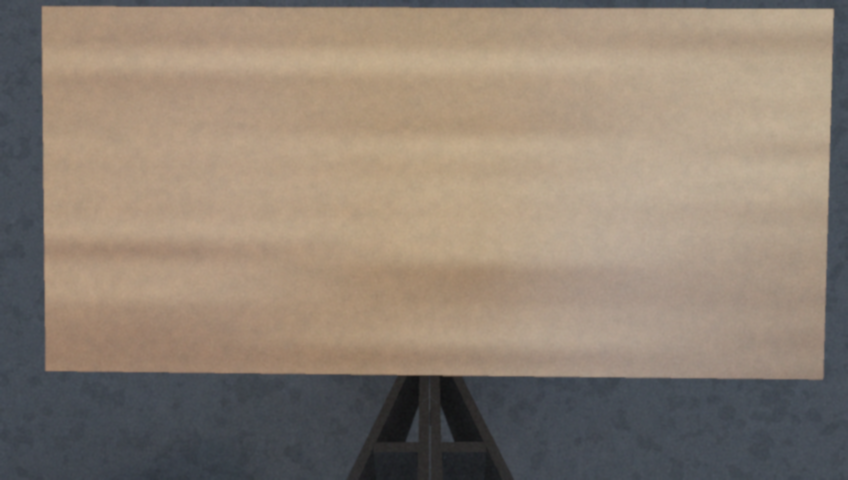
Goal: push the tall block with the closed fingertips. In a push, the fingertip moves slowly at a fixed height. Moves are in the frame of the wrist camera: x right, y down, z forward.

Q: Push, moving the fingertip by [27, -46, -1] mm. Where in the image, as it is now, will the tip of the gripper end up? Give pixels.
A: [551, 161]

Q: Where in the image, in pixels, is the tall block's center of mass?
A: [430, 212]

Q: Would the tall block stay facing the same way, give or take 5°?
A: No.
